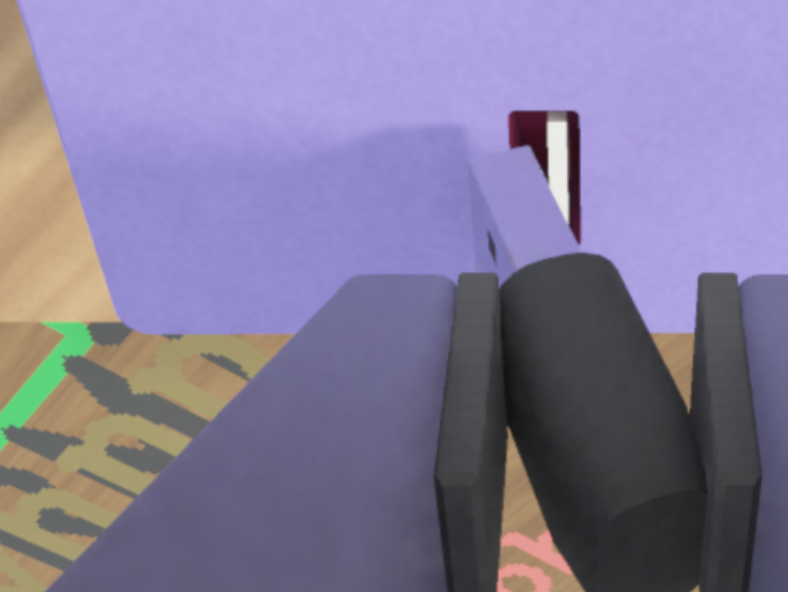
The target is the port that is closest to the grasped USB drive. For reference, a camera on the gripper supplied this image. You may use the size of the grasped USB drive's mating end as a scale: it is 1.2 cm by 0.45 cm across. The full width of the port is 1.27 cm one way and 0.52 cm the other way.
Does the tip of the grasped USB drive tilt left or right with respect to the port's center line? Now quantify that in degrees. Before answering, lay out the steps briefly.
Tip at (501, 213)
30 mm back along its center line: (652, 554)
If it were straight, that would be at (472, 549)
The difference has a component of 182.0 px right
At about 17.88 px/mm, that's 182.0 / 17.88 = 10.2 mm
Its tail end leans asin(10.2 / 30) = 20° that way, so its tip points left
=> left, 20 degrees

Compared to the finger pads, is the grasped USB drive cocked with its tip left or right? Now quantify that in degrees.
left, 20 degrees

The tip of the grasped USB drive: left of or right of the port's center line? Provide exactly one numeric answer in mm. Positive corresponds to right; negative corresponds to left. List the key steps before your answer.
Tip at (501, 213), port at (545, 181)
Gap along the axis ≈ 3.9 mm
Pushed straight in, it lands at (504, 180)
Its miss has a component of 41.7 px left
Scale that way ≈ 13.52 px/mm
Offset = 41.7 / 13.52 = 3.1 mm
=> -3.1

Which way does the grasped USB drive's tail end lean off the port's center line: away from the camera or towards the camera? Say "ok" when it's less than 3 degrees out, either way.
away

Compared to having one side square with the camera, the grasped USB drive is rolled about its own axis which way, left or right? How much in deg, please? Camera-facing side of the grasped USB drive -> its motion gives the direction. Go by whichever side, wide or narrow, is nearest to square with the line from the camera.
right, 15 degrees
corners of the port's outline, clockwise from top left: (507, 109), (579, 109), (581, 247), (514, 247)
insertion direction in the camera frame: [-0.02, -0.64, 0.76]
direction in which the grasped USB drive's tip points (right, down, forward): [-0.35, -0.68, 0.65]
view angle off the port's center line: 36 degrees
